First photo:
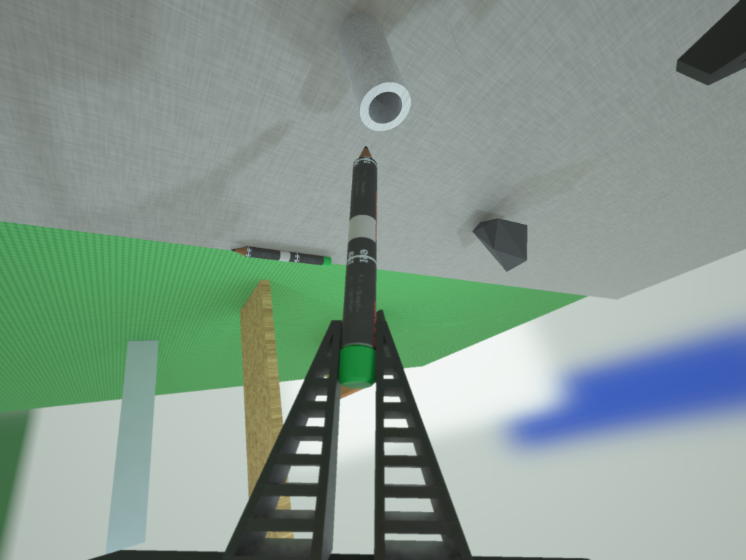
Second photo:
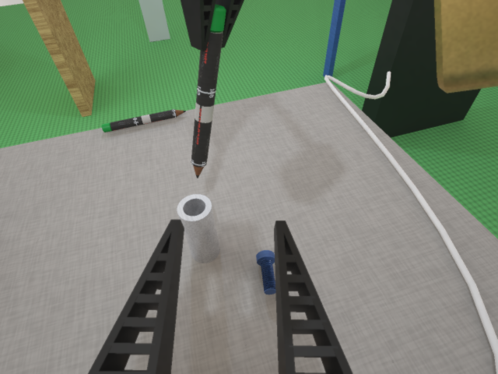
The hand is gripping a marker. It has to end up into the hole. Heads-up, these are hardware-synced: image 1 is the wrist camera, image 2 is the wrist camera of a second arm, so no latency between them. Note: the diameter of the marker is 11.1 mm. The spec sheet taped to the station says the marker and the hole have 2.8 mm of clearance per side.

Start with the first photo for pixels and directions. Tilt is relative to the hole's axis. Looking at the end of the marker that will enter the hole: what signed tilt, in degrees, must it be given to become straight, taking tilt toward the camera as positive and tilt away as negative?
9°
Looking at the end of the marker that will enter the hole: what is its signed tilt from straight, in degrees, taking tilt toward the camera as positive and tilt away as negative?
-9°
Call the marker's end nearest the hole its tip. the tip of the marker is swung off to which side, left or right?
right
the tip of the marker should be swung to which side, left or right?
left
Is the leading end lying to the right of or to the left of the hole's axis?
Left
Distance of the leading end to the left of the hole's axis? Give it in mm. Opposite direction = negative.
14.4
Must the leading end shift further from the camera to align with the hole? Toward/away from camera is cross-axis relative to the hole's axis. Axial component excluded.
No
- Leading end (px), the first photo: (366,146)
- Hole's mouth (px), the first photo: (385,108)
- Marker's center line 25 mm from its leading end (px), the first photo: (364,183)
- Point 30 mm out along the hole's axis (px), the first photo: (401,152)
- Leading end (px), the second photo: (197,177)
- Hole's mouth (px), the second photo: (194,207)
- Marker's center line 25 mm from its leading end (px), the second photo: (200,149)
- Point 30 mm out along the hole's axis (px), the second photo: (186,178)
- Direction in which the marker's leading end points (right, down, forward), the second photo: [-0.17, 0.76, 0.63]
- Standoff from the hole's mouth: 16.1 mm
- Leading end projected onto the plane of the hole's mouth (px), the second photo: (200,192)
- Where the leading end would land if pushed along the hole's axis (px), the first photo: (359,124)
